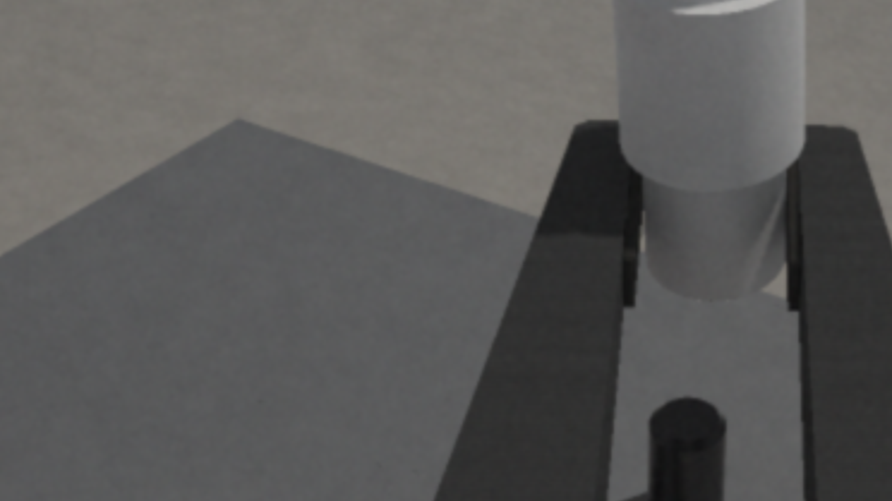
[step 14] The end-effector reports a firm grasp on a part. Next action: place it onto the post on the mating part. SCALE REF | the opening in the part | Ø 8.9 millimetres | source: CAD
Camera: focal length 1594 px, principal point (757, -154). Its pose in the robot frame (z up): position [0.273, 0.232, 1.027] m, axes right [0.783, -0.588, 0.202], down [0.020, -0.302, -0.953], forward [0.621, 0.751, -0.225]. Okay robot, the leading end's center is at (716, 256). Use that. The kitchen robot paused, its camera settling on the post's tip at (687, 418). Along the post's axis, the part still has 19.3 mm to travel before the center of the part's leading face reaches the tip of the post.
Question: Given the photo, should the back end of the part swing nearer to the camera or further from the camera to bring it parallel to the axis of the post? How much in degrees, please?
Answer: Further, 4 degrees
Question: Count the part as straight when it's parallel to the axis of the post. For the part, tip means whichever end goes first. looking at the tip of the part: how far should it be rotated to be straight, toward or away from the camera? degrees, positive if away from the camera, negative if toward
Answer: -4°
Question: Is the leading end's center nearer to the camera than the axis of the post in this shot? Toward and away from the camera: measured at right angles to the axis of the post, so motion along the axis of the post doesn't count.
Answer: No
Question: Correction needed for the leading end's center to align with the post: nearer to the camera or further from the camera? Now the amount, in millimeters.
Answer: Nearer, 2 mm
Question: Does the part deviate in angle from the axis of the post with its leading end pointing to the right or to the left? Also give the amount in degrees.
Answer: Right, 3 degrees
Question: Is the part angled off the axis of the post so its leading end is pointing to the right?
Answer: Yes
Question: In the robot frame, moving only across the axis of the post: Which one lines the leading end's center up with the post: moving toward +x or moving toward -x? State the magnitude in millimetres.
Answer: -x, 3 mm
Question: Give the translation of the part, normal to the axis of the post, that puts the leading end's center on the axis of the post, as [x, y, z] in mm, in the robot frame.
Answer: [-3.0, 0.0, -0.6]
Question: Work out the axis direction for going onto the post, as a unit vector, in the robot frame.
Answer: [0.21, 0.00, -0.98]
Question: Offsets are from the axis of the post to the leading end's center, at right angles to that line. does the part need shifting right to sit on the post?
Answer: no
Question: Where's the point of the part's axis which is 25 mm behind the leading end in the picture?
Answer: (710, 48)
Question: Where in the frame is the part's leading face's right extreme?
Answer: (786, 254)
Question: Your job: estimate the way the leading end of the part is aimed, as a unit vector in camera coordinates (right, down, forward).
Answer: [0.01, 0.91, 0.41]
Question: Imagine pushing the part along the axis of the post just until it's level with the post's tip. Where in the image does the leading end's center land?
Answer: (711, 407)
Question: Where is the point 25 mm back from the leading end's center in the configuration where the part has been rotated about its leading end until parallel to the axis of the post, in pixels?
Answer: (722, 40)
